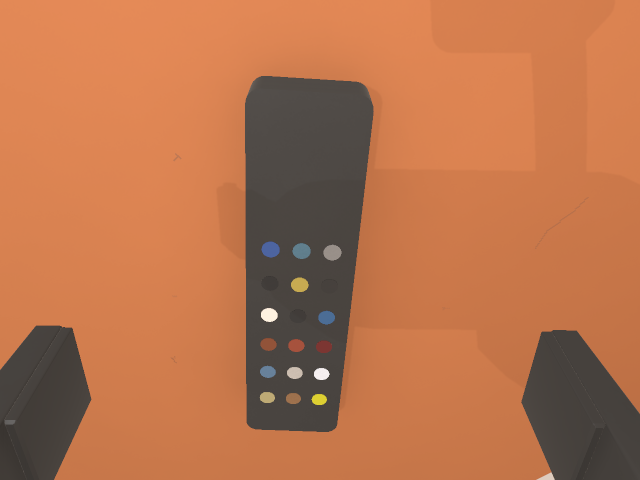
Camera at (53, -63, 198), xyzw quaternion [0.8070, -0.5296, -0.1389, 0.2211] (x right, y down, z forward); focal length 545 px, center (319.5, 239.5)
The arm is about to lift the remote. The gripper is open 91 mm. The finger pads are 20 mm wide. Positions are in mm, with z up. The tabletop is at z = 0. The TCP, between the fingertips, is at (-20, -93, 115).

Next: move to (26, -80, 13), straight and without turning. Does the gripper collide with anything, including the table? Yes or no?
No

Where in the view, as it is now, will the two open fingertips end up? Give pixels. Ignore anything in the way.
(189, 31) and (470, 36)

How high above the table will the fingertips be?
13 mm
